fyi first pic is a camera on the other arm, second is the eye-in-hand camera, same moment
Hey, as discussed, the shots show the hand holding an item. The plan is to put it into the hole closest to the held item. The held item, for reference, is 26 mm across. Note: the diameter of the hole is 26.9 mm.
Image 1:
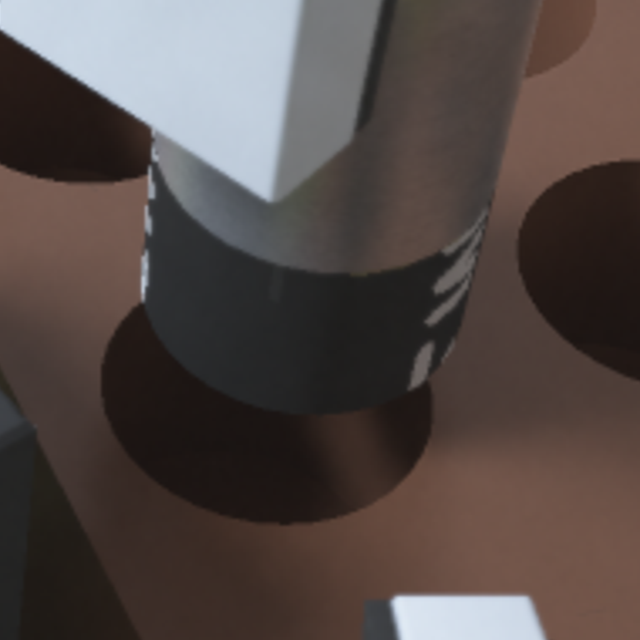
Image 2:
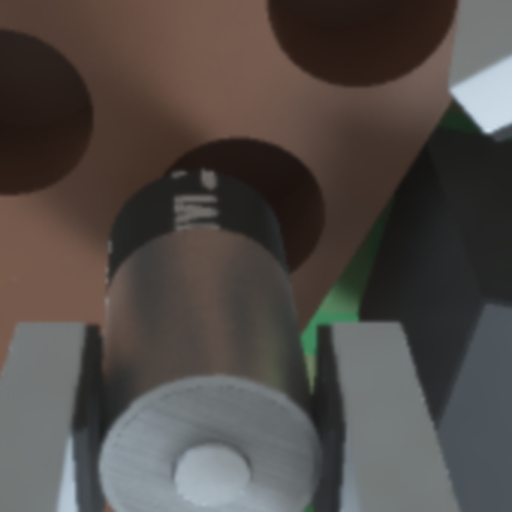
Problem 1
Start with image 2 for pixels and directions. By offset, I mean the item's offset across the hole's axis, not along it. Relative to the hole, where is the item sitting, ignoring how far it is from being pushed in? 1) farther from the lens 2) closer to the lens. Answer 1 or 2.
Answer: 1

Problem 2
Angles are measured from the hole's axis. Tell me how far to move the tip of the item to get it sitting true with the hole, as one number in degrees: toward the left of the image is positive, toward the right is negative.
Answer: -2.7°

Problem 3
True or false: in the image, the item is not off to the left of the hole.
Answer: False
